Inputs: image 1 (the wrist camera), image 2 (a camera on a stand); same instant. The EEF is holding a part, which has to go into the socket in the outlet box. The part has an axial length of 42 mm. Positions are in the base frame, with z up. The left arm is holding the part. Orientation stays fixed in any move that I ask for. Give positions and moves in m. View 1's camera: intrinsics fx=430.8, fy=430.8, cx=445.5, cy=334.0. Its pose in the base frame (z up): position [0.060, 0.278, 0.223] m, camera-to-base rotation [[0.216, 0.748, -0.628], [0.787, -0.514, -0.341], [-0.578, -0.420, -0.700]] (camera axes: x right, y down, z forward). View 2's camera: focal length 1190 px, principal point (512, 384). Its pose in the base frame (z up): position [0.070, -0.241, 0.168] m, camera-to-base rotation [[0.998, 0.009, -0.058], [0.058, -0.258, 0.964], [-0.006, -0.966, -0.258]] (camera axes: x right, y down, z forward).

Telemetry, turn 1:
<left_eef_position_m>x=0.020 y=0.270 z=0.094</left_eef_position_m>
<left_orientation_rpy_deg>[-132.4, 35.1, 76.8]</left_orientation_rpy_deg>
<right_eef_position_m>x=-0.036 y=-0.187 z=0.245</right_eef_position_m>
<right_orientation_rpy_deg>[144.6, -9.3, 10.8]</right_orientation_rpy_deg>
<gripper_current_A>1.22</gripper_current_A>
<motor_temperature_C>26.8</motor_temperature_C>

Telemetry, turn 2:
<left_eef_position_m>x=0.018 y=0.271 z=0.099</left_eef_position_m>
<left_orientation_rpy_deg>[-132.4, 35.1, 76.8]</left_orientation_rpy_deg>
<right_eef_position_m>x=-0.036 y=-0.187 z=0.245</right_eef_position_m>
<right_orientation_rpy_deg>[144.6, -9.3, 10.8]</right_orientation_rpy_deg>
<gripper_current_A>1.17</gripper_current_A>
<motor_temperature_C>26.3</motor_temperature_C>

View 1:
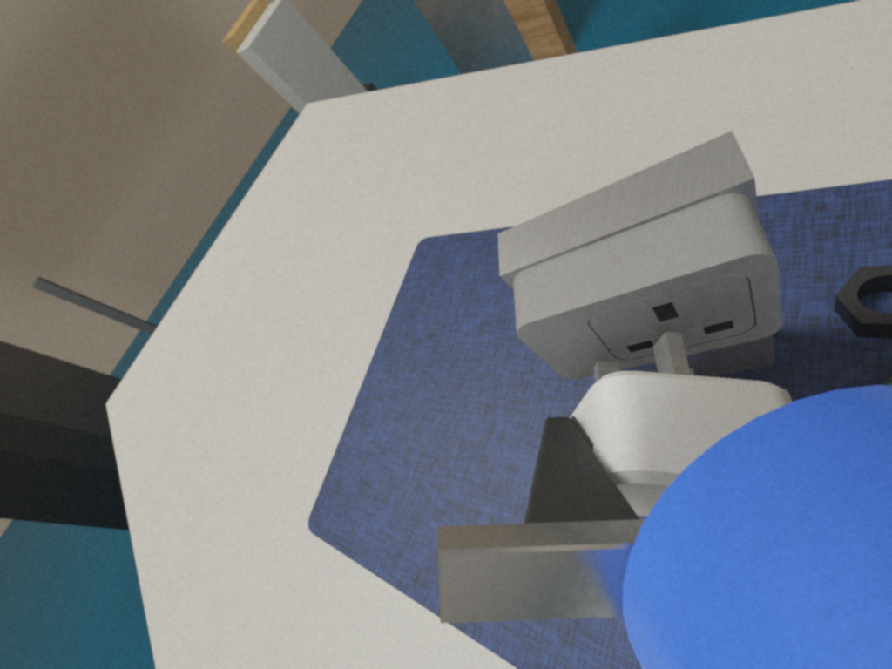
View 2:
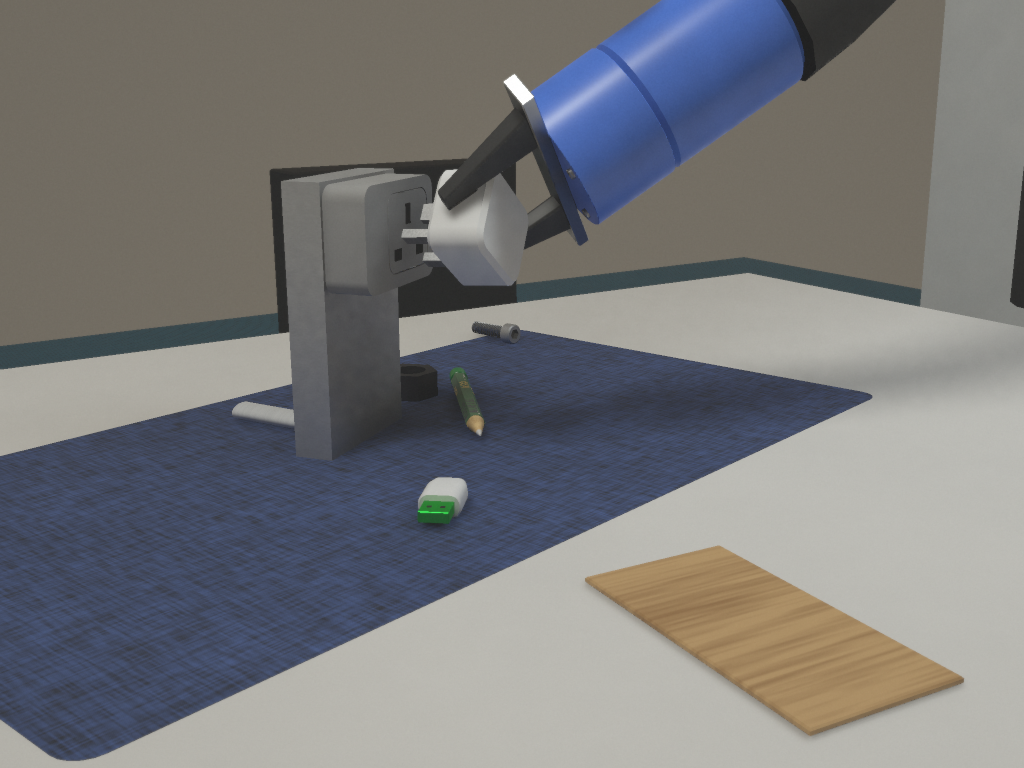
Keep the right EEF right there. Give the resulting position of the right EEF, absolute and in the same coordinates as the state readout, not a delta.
x=-0.036 y=-0.187 z=0.245

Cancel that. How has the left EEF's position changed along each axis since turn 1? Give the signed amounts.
x=-0.002 y=0.001 z=0.005

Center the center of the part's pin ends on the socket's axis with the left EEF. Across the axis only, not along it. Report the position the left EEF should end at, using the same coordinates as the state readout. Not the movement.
x=0.020 y=0.277 z=0.097
